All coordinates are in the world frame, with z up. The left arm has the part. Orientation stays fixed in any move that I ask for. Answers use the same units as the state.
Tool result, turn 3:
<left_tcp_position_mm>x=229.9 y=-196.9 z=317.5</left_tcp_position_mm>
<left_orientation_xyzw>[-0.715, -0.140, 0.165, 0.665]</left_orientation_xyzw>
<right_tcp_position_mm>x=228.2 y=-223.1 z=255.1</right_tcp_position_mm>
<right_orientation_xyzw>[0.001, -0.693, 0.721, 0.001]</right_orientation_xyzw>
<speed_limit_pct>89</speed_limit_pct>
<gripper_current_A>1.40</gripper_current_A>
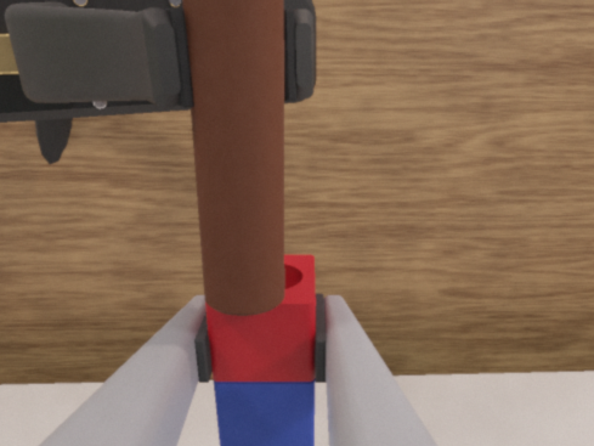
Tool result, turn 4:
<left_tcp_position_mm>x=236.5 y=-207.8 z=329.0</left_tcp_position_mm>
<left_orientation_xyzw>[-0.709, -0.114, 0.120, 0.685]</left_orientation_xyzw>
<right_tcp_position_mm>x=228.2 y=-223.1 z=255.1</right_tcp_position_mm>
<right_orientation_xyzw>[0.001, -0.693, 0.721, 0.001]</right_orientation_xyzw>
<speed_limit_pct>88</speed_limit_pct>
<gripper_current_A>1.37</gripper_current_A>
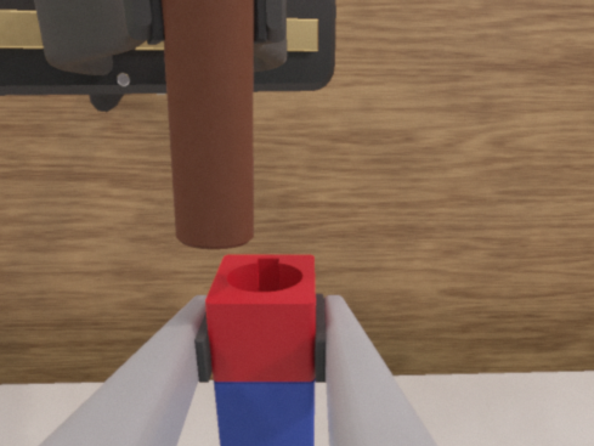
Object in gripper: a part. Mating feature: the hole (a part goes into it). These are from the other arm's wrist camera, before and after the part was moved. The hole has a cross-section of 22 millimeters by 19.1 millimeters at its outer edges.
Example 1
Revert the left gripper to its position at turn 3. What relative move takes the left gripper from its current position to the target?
x=-6.6 y=10.9 z=-11.5
